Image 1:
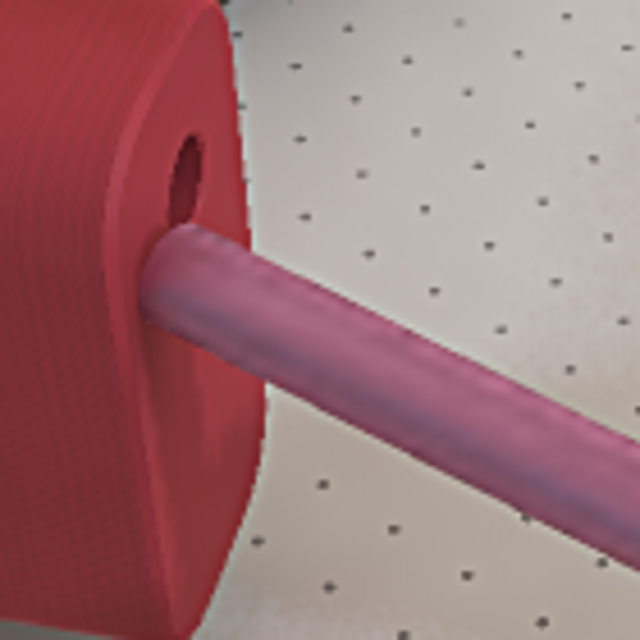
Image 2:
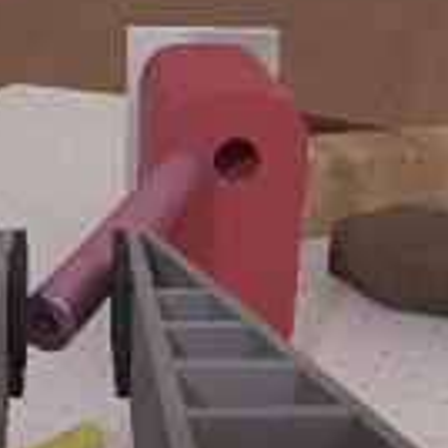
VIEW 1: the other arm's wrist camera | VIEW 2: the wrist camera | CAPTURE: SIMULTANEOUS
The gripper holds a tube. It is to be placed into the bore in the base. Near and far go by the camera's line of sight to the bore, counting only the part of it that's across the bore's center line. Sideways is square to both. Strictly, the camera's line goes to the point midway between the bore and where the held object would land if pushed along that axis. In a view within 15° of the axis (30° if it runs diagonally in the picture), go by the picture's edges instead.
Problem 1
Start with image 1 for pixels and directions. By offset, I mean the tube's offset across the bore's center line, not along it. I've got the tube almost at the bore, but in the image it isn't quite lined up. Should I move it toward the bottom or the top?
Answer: top

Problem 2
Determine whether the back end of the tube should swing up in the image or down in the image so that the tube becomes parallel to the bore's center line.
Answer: Up

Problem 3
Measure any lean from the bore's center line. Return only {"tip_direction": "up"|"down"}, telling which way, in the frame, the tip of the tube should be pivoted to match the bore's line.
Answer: {"tip_direction": "down"}

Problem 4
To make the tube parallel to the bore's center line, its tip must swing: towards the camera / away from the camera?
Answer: Towards

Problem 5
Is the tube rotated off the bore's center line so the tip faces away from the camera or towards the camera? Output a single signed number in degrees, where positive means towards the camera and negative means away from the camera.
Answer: -14

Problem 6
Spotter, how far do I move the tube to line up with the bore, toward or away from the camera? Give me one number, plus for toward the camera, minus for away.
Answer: -6 mm

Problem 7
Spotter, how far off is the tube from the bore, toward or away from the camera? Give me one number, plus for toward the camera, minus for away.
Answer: +6 mm
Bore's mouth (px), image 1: (187, 189)
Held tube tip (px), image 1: (171, 272)
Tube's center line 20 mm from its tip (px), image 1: (398, 386)
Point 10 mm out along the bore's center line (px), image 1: (317, 209)
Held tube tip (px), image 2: (189, 165)
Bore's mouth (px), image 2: (236, 161)
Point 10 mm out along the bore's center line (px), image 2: (244, 178)
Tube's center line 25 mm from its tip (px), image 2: (148, 211)
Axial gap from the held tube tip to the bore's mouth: 2 mm
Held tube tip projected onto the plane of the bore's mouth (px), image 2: (188, 162)
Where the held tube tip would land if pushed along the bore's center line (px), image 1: (150, 269)

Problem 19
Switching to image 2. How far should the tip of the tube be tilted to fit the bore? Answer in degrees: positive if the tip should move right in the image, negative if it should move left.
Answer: -20°

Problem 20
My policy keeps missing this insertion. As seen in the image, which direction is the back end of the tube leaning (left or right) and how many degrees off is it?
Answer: Left, 20 degrees
